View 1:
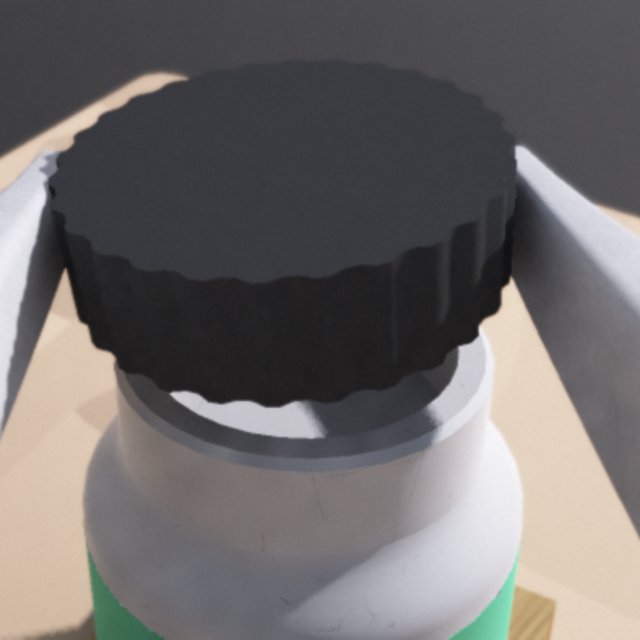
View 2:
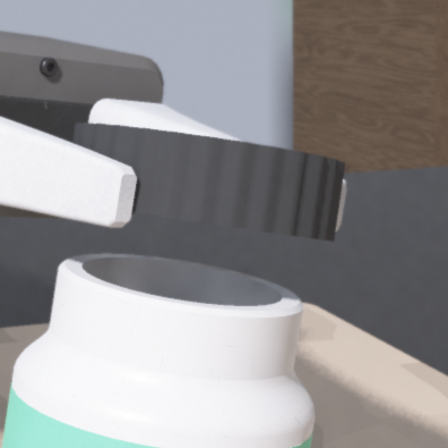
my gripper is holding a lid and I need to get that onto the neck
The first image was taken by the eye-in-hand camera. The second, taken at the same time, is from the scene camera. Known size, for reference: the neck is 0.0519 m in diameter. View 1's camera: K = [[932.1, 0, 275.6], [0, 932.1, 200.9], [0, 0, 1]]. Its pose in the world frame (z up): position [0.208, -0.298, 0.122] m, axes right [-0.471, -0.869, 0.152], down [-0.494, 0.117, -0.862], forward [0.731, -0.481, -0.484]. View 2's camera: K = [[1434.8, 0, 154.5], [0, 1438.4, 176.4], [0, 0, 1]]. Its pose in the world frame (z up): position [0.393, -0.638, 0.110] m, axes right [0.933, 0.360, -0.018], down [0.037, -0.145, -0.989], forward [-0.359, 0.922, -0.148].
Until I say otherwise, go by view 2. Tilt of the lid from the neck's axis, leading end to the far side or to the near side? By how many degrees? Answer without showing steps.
8° to the near side

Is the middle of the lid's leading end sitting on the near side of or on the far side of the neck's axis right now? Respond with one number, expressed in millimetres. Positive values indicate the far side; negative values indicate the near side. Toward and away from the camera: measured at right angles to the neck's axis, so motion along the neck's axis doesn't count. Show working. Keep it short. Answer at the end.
View 2: leading end at (198, 221), neck at (182, 280)
View 1: leading end at (290, 256), neck at (303, 339)
Let g be the gap along the axis, d the offset away from view 2's camera, and s the offset to the right in view 2
s ≈ 1.5 mm
In view 2 it looks 12.7 mm out along the axis: 0.98 g + 0.18 d = 12.7
In view 1 it looks -1.8 mm across the axis (right is positive): -0.66 d - 0.75 s = -1.8
Solving: g = 12.8 mm, d = 1.0 mm
So: 1.0
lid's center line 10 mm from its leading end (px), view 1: (284, 191)
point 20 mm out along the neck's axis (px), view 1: (304, 207)
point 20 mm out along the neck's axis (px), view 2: (197, 186)
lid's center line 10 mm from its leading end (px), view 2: (205, 174)
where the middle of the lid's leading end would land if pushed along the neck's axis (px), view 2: (189, 280)
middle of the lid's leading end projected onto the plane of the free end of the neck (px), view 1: (289, 338)

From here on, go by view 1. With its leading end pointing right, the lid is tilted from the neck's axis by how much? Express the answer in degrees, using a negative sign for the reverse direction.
5

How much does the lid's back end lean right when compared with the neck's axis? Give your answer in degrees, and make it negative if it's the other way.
-5
